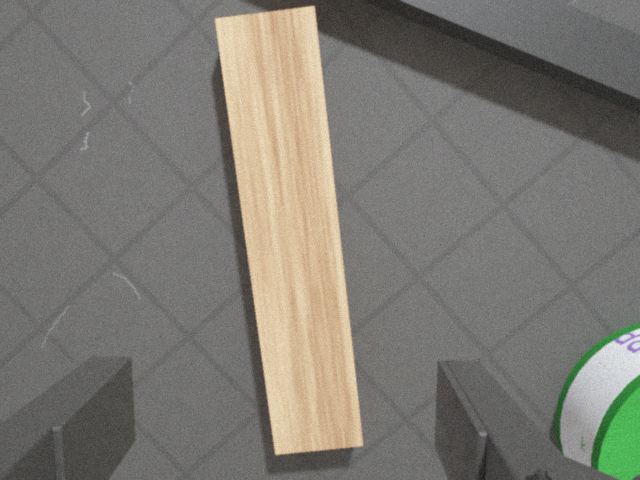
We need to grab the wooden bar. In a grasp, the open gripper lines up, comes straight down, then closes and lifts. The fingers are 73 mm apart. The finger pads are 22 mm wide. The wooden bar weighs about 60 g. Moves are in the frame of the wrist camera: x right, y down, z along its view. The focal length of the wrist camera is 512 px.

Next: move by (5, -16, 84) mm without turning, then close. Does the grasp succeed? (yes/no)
yes

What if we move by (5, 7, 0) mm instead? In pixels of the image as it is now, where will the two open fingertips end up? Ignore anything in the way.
(155, 426) and (456, 429)

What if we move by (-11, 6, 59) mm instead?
(163, 365) and (367, 368)

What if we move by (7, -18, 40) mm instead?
(202, 302) and (430, 304)

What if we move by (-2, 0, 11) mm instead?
(143, 385) and (419, 388)

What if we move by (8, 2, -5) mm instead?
(159, 415) and (473, 419)

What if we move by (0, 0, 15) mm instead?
(154, 382) and (423, 385)

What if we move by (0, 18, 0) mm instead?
(134, 471) and (435, 475)
